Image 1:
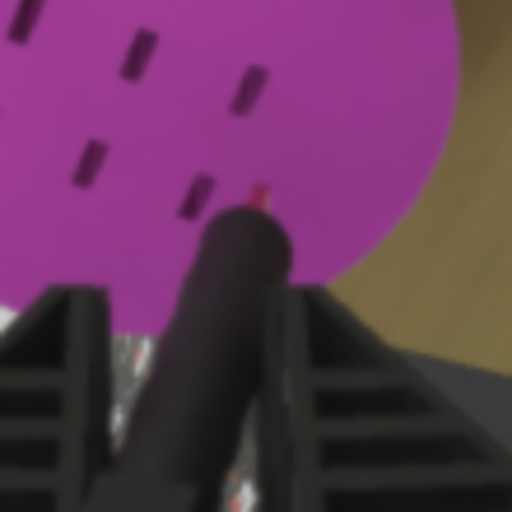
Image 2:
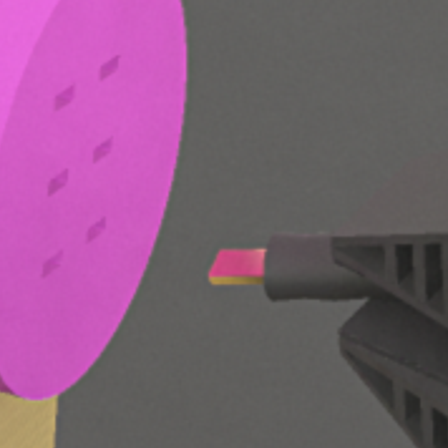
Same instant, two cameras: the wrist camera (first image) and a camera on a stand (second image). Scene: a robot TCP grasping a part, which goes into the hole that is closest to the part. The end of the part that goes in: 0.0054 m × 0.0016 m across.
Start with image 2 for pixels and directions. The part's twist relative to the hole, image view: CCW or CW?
CCW
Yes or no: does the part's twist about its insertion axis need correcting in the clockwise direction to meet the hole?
Yes
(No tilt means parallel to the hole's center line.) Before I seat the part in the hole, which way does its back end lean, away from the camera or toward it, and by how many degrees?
Toward the camera, by 7 degrees.
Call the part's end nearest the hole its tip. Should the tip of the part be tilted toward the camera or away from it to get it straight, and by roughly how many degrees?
Toward the camera, 7°
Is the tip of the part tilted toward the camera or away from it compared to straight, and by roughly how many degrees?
Away from the camera, 7°
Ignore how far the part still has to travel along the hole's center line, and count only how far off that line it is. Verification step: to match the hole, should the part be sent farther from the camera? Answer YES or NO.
YES
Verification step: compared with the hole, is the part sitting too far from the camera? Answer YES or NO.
NO
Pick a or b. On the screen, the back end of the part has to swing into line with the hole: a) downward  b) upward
a
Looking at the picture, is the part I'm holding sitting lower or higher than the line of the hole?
lower
